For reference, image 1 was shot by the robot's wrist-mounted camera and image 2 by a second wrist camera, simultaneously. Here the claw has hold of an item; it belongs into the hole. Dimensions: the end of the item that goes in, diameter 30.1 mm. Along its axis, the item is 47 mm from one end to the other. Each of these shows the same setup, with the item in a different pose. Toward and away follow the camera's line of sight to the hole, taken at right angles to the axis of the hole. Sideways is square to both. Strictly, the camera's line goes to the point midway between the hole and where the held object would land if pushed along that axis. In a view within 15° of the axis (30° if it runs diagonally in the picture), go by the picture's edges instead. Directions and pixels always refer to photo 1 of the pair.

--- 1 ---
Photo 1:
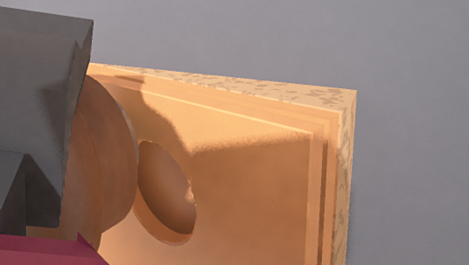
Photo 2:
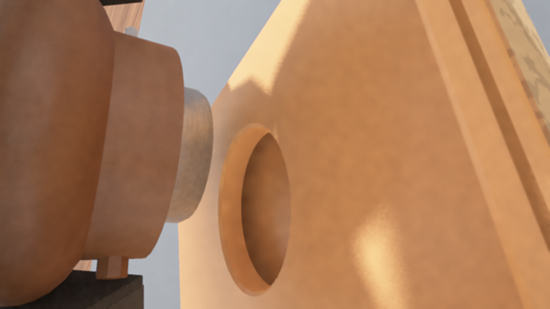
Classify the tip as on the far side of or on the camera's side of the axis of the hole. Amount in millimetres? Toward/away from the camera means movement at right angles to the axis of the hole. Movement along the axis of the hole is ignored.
far side, 2 mm

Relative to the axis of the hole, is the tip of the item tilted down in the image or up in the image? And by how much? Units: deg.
down, 0.4°

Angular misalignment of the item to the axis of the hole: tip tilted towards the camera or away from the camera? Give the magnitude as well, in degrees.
away, 4.4°

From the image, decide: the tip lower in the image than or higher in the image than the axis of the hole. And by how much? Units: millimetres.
higher, 20 mm

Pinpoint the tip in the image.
(105, 139)

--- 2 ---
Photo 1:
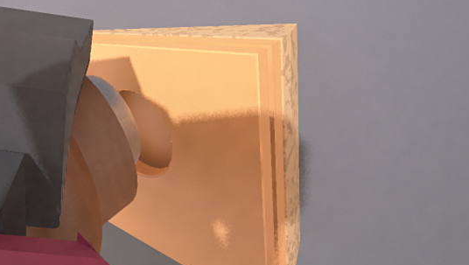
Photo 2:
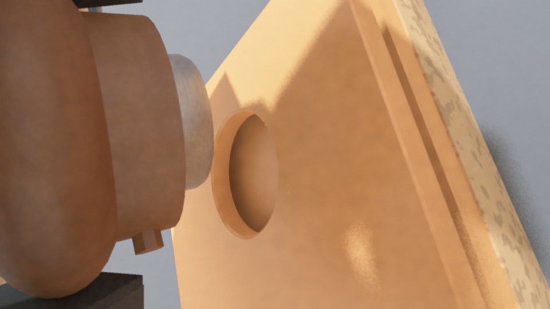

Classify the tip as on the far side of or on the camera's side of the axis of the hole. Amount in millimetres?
camera's side, 9 mm

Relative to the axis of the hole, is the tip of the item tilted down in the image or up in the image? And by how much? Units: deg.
up, 1.0°

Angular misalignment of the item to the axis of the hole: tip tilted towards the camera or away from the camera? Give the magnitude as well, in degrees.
towards, 9.5°

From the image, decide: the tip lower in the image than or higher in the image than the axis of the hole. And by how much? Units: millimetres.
higher, 8 mm

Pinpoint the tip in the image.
(108, 120)

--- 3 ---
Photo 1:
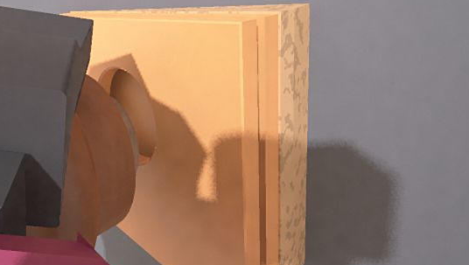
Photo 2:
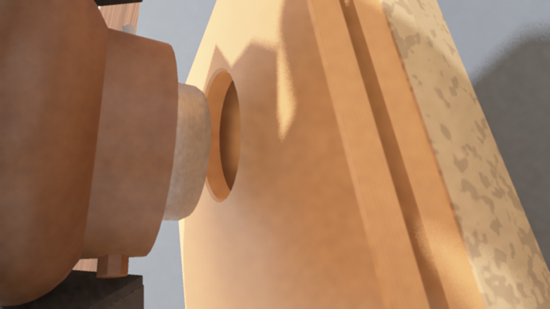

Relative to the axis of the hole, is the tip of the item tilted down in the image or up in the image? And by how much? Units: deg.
down, 2.2°

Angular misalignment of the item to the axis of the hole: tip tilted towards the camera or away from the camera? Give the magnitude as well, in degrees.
away, 6.1°

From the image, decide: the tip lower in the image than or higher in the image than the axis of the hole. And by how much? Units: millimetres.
lower, 5 mm

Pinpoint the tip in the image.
(107, 139)

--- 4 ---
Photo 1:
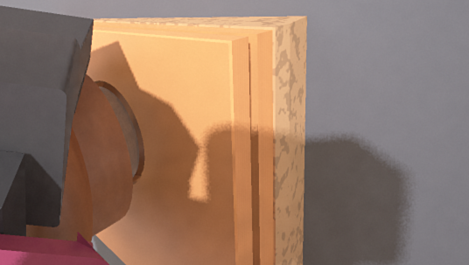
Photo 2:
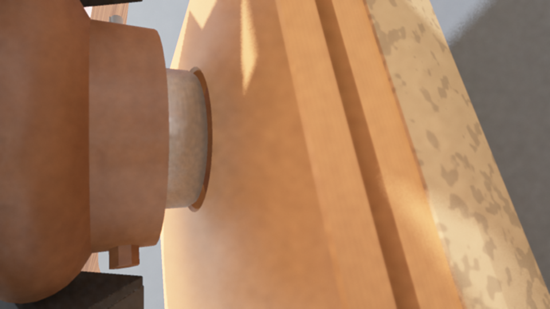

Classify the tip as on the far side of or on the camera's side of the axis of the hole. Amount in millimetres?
0 mm

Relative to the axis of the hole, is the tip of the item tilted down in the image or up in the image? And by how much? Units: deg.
up, 0.2°

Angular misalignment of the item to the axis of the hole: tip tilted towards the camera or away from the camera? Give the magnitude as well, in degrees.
0.0°

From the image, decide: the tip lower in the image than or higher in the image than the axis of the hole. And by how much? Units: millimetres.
0 mm

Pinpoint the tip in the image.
(109, 133)

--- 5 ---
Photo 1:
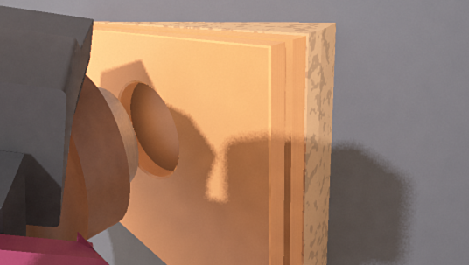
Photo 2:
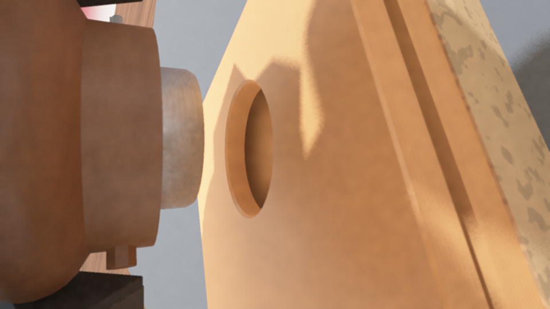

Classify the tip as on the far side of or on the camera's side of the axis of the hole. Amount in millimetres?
camera's side, 1 mm

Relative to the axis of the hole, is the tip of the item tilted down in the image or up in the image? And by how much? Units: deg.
0.0°

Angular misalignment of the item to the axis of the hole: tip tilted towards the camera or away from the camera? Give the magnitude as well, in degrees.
0.0°

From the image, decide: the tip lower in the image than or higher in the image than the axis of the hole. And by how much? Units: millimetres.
higher, 2 mm

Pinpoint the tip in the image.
(109, 134)
